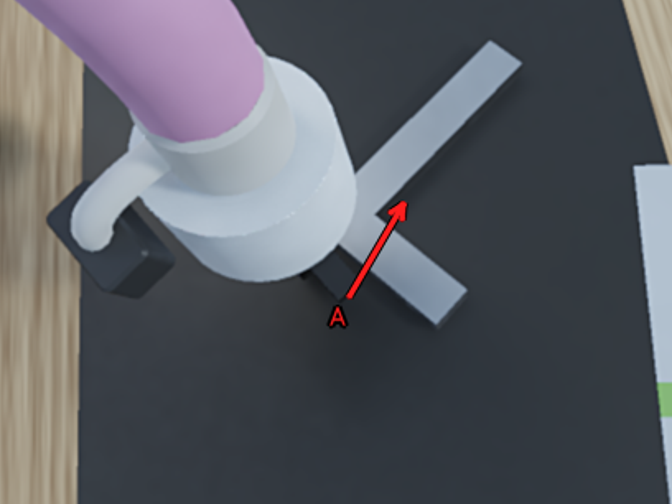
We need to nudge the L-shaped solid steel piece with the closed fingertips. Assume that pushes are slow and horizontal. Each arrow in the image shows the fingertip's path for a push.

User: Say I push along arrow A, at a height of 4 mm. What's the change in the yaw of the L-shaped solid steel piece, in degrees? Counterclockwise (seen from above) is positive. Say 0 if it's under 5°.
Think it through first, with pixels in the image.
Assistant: The push goes from (349, 296) to (403, 204).
In the image, it goes mostly up.
The center of mass is at (416, 180).
The push's line passes through the center of mass.
Pushing up, through the center of mass, slides it with almost no turn.
Answer: 0
